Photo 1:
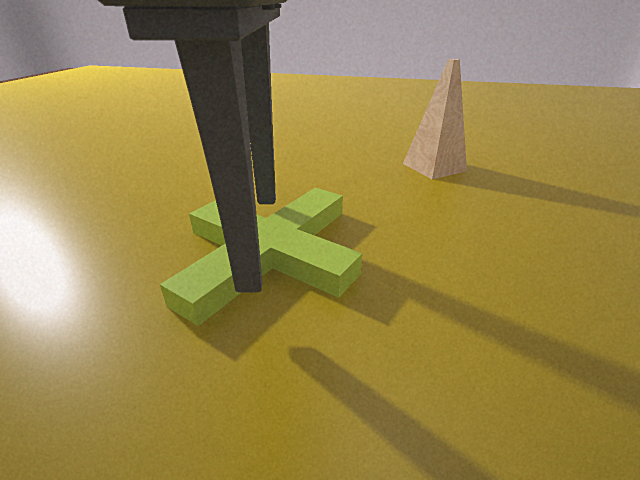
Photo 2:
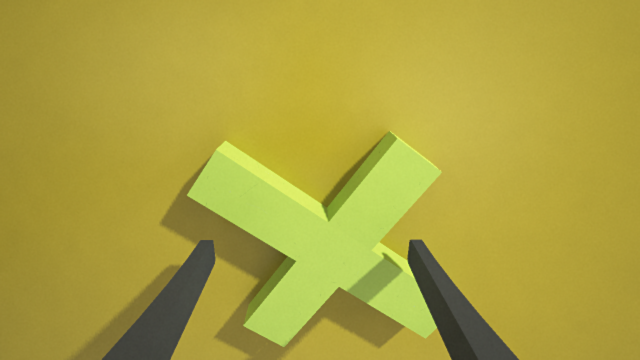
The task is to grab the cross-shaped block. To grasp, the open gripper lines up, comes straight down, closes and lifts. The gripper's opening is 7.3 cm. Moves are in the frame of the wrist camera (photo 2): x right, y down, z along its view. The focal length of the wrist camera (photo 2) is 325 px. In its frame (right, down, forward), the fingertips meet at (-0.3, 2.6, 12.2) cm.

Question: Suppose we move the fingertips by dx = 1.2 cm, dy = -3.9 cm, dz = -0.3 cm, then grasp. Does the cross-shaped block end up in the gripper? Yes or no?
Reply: No

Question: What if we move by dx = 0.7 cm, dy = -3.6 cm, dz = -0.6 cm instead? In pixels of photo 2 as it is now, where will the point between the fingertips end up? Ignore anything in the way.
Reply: (332, 153)

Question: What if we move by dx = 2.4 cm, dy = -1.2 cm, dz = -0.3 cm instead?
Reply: (378, 218)
